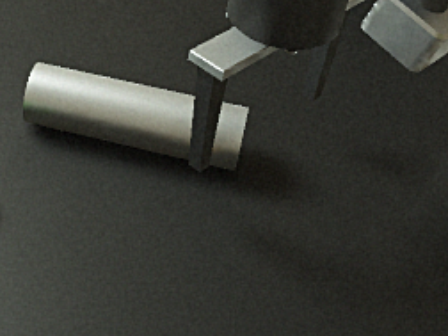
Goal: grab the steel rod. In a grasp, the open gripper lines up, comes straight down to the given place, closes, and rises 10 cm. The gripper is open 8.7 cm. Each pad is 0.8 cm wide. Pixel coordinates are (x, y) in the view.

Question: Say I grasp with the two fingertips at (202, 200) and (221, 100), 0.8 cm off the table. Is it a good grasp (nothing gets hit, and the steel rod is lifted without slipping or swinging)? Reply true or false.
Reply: false
